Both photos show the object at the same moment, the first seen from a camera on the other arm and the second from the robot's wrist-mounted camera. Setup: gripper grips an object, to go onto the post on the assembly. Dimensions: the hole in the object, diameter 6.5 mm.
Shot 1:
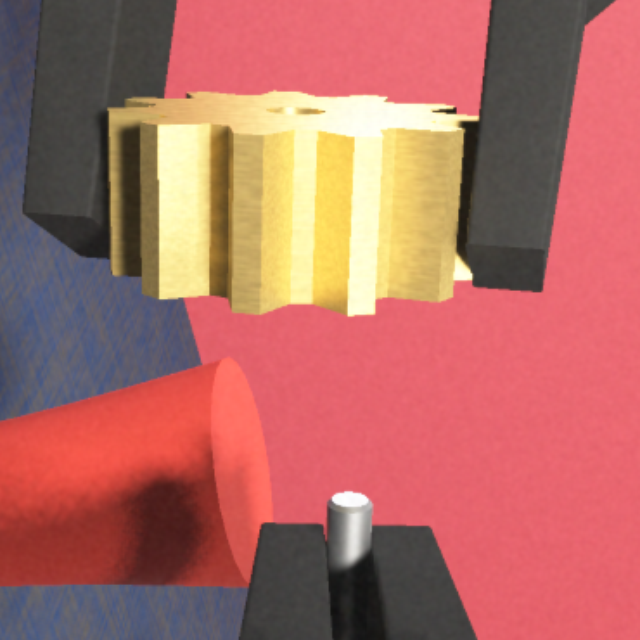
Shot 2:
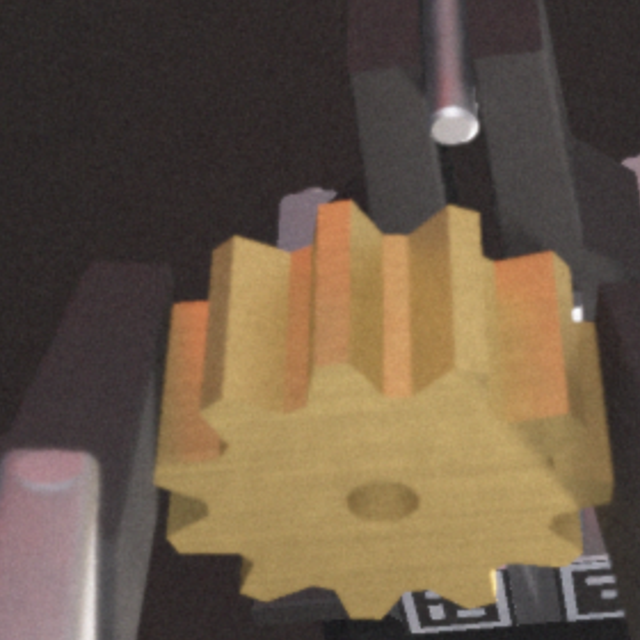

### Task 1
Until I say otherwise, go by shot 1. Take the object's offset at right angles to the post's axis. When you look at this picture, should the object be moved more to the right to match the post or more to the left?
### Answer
right

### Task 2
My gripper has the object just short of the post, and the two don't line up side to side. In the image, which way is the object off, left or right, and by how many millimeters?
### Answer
Left, 7.8 mm
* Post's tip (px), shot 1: (350, 499)
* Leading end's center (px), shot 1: (291, 268)
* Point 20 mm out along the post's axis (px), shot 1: (357, 339)
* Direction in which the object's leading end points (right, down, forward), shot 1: [-0.03, 0.95, 0.32]
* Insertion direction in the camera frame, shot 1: [-0.03, 0.95, 0.32]
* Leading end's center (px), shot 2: (381, 341)
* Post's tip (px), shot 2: (452, 129)
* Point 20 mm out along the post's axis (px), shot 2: (459, 273)
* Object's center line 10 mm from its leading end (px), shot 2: (382, 429)
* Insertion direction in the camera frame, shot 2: [-0.01, -0.67, 0.74]
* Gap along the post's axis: 28.0 mm
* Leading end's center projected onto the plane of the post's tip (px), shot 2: (380, 133)
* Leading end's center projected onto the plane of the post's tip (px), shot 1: (285, 495)
